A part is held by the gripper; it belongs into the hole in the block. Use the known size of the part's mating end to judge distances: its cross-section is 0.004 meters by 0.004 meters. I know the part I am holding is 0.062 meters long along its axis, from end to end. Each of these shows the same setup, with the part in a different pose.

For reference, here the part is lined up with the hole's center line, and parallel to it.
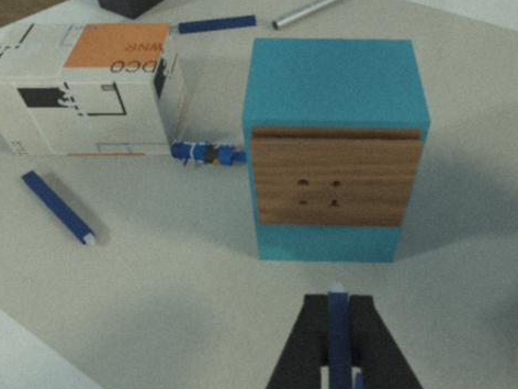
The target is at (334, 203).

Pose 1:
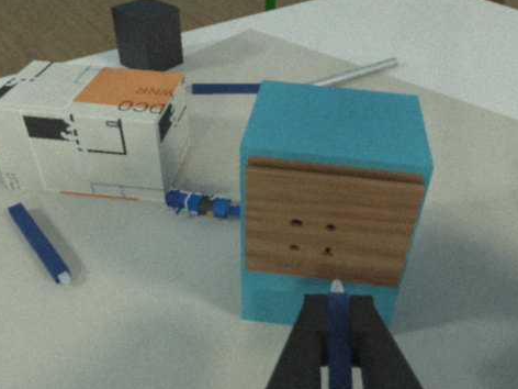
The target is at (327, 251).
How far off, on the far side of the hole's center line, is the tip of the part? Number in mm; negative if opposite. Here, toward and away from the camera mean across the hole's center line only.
0.0
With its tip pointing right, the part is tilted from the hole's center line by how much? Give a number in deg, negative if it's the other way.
-4
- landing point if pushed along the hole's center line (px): (337, 252)

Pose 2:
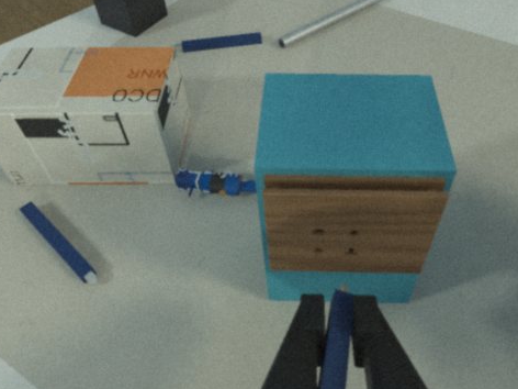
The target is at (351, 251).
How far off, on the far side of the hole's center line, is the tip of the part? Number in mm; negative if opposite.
-0.3
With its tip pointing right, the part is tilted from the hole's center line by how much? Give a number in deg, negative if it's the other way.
7
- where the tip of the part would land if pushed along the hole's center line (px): (342, 251)

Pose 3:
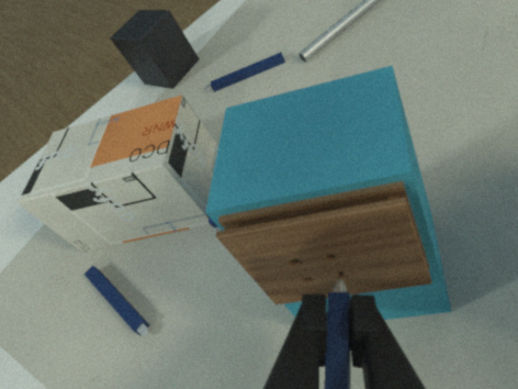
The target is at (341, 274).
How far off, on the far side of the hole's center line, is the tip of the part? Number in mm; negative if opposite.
2.1
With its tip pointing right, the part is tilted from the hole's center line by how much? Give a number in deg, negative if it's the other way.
3
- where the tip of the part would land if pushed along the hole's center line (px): (339, 278)

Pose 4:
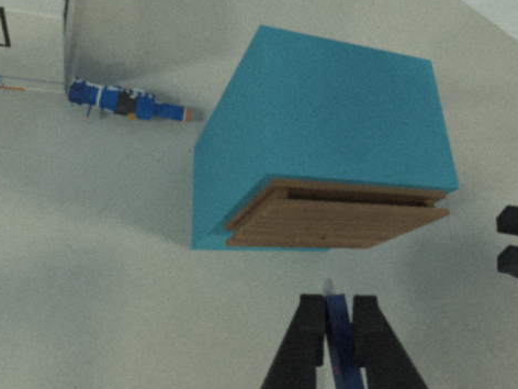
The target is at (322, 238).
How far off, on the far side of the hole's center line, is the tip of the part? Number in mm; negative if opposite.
-1.0
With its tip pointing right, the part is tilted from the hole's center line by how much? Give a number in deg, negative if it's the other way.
-6
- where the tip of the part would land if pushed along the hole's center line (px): (324, 237)

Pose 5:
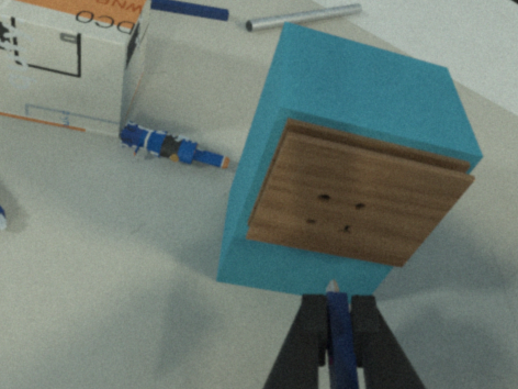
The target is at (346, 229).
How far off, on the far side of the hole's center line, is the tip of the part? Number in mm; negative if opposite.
15.4
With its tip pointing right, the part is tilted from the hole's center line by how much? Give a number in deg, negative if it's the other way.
-3
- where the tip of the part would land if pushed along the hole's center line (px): (331, 258)

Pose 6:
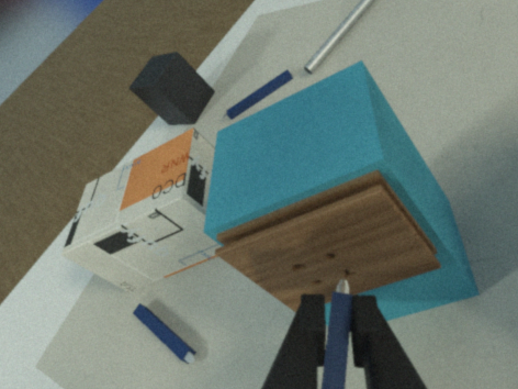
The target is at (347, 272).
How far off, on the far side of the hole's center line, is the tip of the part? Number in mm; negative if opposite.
0.4
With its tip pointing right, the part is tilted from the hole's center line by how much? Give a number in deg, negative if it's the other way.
11
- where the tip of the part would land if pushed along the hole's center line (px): (343, 273)

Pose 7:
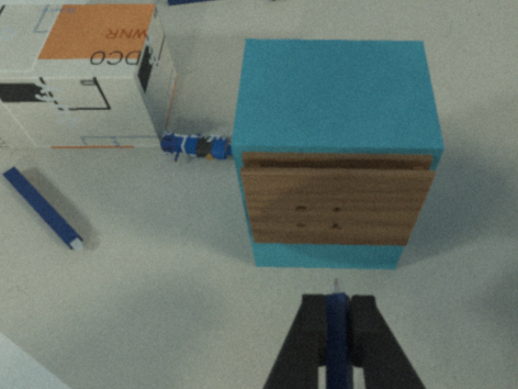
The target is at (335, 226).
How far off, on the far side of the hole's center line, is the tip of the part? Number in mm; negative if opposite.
2.9
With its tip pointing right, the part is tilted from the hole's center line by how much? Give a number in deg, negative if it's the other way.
0
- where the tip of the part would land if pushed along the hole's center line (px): (336, 230)
